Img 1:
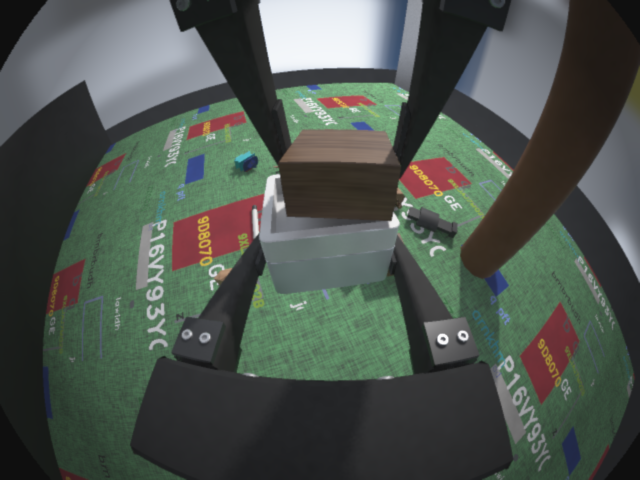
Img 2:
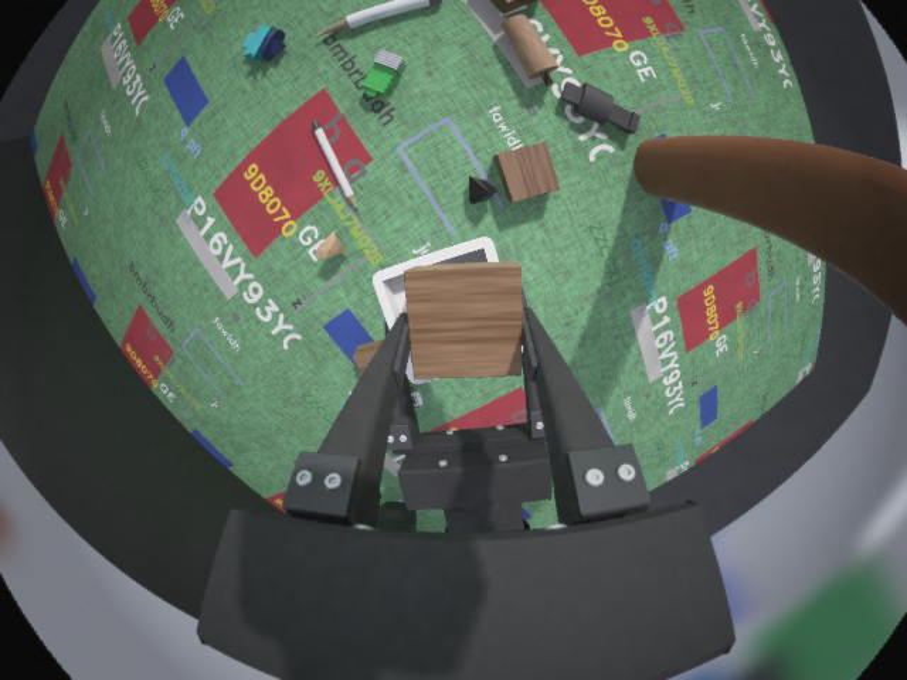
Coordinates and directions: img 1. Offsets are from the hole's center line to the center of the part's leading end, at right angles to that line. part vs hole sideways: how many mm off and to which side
9.0 mm, right

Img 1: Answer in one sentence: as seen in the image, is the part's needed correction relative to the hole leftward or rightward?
Its needed correction is leftward.

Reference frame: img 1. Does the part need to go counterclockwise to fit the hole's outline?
Yes

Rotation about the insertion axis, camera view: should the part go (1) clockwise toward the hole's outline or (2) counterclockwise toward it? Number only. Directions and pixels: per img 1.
2

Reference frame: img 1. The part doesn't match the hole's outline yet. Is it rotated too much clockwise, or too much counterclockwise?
It's rotated too much clockwise.
